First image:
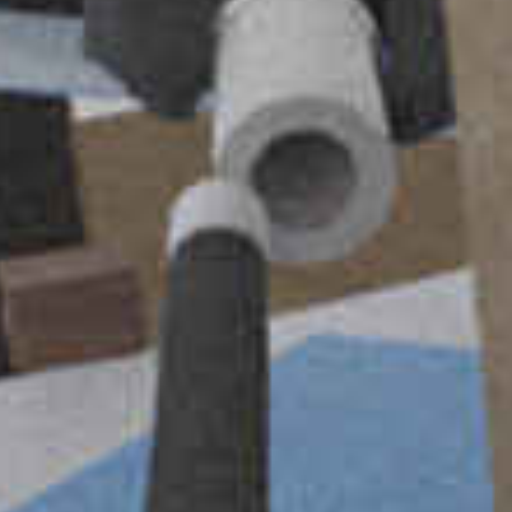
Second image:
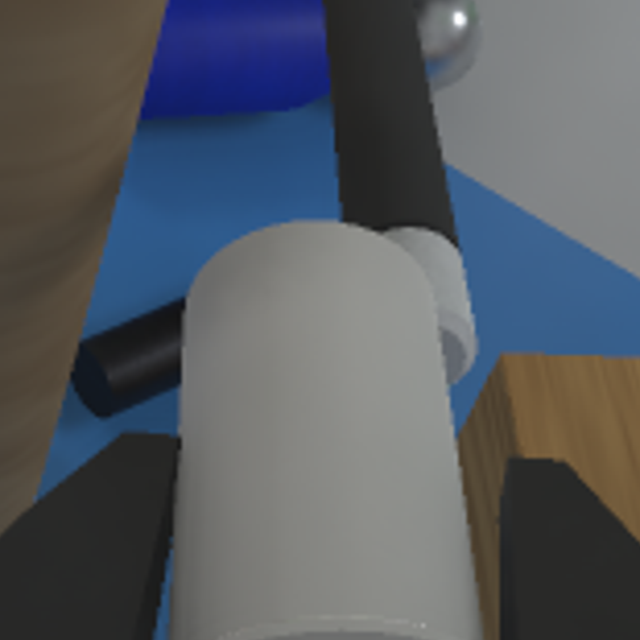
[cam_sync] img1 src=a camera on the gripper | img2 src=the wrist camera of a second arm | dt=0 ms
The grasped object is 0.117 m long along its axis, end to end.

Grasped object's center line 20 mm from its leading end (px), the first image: (216, 311)
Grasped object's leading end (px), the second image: (416, 360)
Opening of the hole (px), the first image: (304, 181)
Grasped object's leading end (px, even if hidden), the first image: (219, 218)
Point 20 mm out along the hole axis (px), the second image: (302, 162)
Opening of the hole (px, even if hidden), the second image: (309, 317)
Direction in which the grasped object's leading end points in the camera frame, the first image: [0.11, -0.35, 0.93]
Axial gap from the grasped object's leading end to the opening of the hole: 0 mm

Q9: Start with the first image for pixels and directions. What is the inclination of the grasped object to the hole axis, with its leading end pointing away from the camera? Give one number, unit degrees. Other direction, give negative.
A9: -1
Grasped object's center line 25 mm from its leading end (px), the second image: (391, 175)
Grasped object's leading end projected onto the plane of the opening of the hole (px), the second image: (416, 362)

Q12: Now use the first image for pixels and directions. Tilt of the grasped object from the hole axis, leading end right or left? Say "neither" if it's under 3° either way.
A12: neither

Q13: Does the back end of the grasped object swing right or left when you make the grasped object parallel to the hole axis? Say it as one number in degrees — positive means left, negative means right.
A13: 0

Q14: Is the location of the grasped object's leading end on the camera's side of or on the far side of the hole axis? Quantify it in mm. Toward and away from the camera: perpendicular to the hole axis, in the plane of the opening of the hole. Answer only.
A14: 4 mm to the far side

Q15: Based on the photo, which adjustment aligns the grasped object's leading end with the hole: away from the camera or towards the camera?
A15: Towards
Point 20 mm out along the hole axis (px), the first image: (311, 266)
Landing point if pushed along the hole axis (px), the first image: (219, 218)
